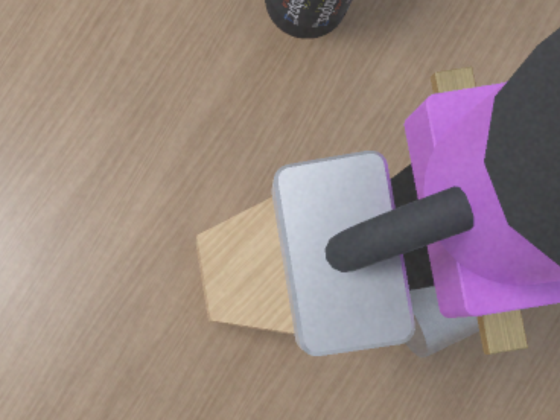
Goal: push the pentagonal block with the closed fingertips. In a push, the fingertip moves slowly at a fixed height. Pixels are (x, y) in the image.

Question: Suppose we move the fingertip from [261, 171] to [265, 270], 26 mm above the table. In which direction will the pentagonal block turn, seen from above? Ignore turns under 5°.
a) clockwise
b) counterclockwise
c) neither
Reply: a
